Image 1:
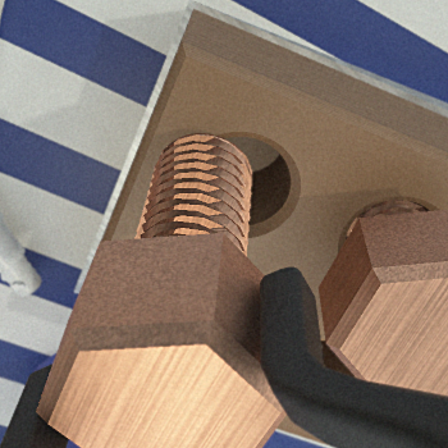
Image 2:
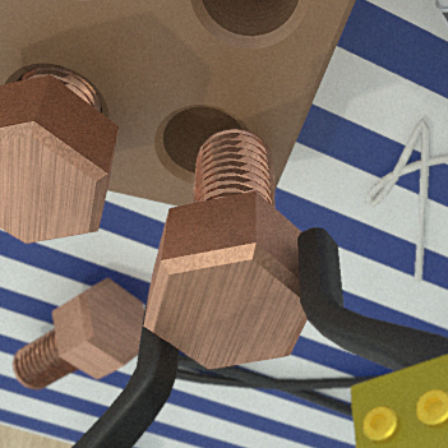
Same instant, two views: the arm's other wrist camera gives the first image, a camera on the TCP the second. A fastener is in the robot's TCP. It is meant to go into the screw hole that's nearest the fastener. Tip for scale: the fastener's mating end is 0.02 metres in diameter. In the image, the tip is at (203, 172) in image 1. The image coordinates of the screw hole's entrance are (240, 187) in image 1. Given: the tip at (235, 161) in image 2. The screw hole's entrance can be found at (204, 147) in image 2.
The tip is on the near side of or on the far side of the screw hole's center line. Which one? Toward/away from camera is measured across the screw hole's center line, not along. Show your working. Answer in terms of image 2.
Image 2: tip at (235, 161), screw hole at (204, 147)
Image 1: tip at (203, 172), screw hole at (240, 187)
Let g be the gap along the axis, d the offset away from image 2's camera, and s the offset to the right in image 2
s ≈ 8.1 mm
In image 2 it looks 2.6 mm out along the axis: 0.61 g + 0.79 d - 0.03 s = 2.6
In image 1 it looks -2.8 mm out along the axis: 0.48 g - 0.87 d - 0.15 s = -2.8
Solving: g = 1.3 mm, d = 2.6 mm
So: Far side
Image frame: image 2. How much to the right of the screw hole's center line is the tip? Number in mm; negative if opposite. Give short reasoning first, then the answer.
Tip at (235, 161), screw hole at (204, 147)
Gap along the axis ≈ 1.3 mm
Pushed straight in, it lands at (235, 157)
Its miss has a component of 31.6 px right
Scale that way ≈ 3.88 px/mm
Offset = 31.6 / 3.88 = 8.1 mm
So: 8.1
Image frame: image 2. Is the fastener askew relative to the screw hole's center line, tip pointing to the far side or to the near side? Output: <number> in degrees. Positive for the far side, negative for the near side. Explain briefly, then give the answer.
Tip at (235, 161)
50 mm back along its center line: (230, 290)
If it were straight, that would be at (228, 311)
The difference has a component of 19.4 px to the near side
At about 3.06 px/mm, that's 19.4 / 3.06 = 6.3 mm
Its back end leans asin(6.3 / 50) = 7° that way, so its tip points to the far side
So: 7
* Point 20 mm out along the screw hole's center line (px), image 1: (237, 239)
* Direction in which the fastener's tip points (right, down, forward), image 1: [0.03, -0.54, 0.84]
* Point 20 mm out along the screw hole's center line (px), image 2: (199, 199)
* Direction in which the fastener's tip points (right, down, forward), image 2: [-0.01, -0.68, 0.73]
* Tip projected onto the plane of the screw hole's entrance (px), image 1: (204, 169)
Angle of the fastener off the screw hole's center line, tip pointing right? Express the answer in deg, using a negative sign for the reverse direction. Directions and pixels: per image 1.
1
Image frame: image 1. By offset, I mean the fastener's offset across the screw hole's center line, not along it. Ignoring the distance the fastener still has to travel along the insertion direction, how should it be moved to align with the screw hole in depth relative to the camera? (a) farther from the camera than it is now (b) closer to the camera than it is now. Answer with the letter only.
a
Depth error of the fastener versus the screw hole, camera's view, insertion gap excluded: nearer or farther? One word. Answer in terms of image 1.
nearer
